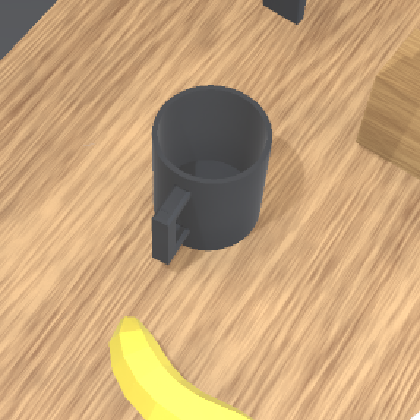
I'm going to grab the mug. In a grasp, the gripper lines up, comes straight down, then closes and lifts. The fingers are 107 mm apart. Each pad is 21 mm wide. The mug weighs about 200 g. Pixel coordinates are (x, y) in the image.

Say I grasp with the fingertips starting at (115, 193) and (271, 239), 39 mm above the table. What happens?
It's held firmly, and lifts cleanly.
